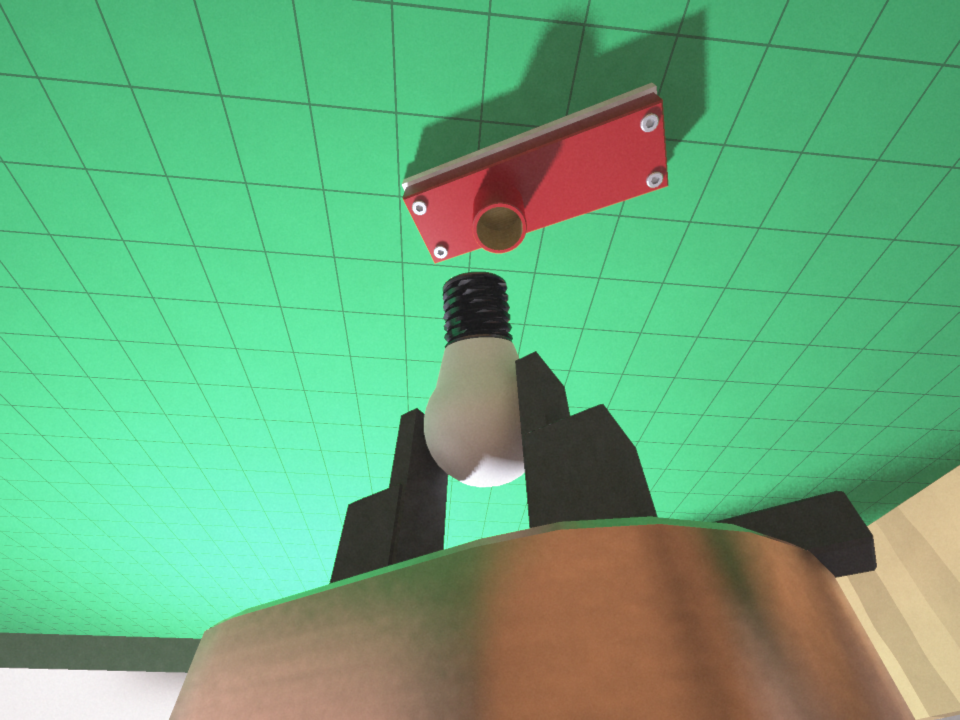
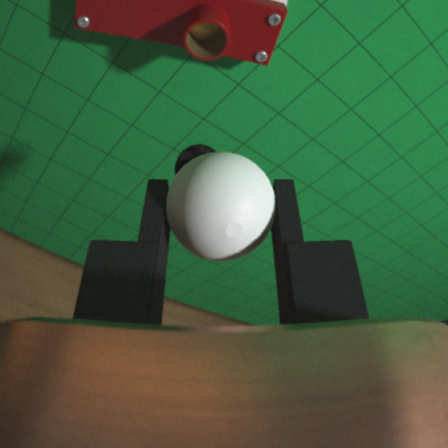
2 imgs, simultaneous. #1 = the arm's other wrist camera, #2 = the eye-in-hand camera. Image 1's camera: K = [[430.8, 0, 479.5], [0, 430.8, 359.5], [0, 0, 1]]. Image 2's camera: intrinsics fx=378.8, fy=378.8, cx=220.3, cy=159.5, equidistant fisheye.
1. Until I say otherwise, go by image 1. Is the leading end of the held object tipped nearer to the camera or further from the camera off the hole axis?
nearer

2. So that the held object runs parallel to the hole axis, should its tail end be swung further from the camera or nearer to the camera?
nearer

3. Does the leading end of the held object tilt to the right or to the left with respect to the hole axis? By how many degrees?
3 degrees left

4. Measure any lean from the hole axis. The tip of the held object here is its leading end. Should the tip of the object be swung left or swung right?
It should be swung right.

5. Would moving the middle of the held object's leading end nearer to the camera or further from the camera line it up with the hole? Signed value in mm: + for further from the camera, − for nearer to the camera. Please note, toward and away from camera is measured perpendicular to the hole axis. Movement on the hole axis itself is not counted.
+15

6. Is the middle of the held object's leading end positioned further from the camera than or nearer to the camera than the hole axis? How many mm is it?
15 mm nearer
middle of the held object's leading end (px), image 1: [474, 286]
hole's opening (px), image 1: [499, 229]
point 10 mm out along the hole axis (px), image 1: [500, 242]
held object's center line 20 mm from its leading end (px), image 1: [480, 361]
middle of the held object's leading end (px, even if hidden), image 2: [198, 167]
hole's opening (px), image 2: [206, 40]
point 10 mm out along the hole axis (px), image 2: [205, 50]
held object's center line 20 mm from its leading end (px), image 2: [209, 186]
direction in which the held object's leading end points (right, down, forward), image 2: [-0.22, -0.27, 0.94]
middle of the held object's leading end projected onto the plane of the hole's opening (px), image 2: [204, 73]
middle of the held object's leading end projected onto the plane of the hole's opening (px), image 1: [477, 190]
